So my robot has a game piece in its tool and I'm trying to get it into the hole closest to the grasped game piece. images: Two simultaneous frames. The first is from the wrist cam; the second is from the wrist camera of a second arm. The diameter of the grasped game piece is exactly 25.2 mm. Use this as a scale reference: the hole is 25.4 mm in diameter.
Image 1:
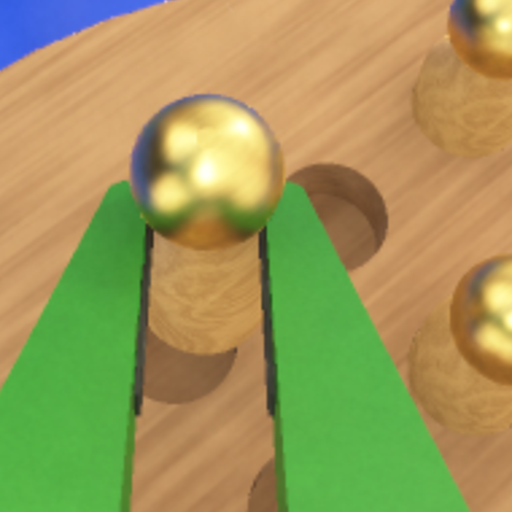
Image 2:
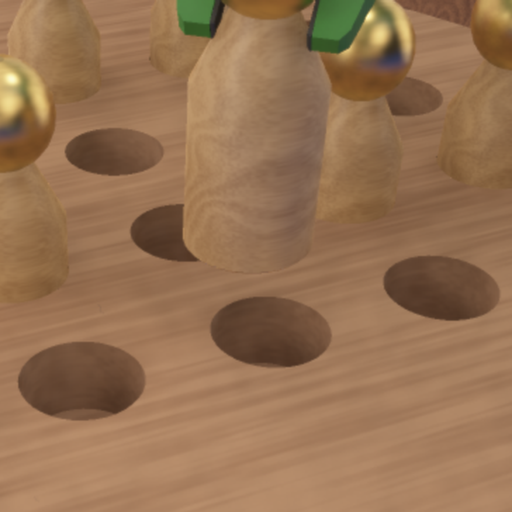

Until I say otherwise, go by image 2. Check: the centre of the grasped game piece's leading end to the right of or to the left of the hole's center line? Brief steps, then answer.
Leading end at (247, 239), hole at (270, 330)
Gap along the axis ≈ 23.0 mm
Pushed straight in, it lands at (239, 336)
Its miss has a component of 30.5 px to the left
Scale that way ≈ 4.82 px/mm
Offset = 30.5 / 4.82 = 6.3 mm
=> Left
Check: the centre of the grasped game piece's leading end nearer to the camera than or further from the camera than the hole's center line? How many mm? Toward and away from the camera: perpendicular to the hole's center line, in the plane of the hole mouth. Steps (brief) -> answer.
Image 2: leading end at (247, 239), hole at (270, 330)
Image 1: leading end at (204, 287), hole at (175, 340)
Let g be the gap along the axis, d the offset away from image 2's camera, and s the offset to the right in image 2
s ≈ -6.3 mm
In image 2 it looks 17.1 mm out along the axis: 0.82 g + 0.58 d + 0.01 s = 17.1
In image 1 it looks 9.0 mm out along the axis: 0.26 g - 0.96 d - 0.05 s = 9.0
Solving: g = 22.9 mm, d = -2.8 mm
=> Nearer, 2.8 mm
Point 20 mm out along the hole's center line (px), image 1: (173, 312)
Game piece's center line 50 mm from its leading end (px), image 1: (206, 183)
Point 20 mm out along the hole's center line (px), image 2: (279, 247)
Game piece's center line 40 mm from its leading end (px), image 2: (263, 33)
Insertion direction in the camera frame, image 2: [-0.01, 0.72, 0.70]
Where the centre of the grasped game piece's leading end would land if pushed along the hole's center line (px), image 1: (204, 322)
